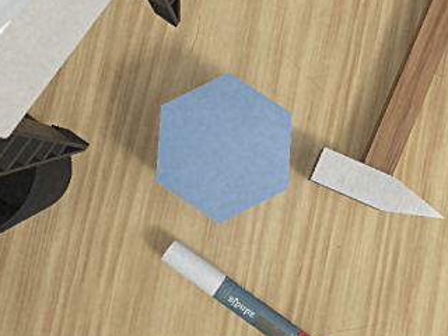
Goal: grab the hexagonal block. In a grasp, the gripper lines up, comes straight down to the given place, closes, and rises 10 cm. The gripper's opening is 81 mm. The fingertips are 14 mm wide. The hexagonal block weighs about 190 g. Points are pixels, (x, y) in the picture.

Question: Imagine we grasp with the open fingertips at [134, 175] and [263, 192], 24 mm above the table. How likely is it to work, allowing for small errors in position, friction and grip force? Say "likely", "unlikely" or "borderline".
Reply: unlikely
